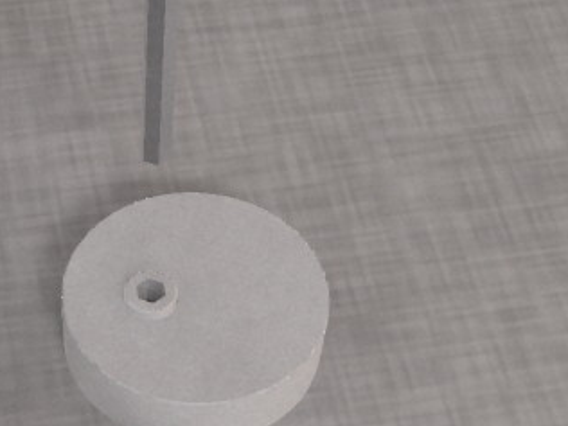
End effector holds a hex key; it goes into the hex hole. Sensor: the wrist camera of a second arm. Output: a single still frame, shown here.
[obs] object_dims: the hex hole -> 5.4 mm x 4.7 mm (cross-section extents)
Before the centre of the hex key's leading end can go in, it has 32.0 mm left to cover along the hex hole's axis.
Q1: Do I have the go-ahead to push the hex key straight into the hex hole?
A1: Yes. It's lined up and straight, so push it straight in.
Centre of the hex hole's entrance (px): (150, 290)
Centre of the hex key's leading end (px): (155, 155)
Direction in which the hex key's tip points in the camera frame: [-0.02, 0.49, 0.87]
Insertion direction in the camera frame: [-0.02, 0.49, 0.87]
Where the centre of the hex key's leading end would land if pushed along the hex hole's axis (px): (150, 290)
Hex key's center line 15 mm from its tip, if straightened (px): (158, 79)
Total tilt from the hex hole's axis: 0°
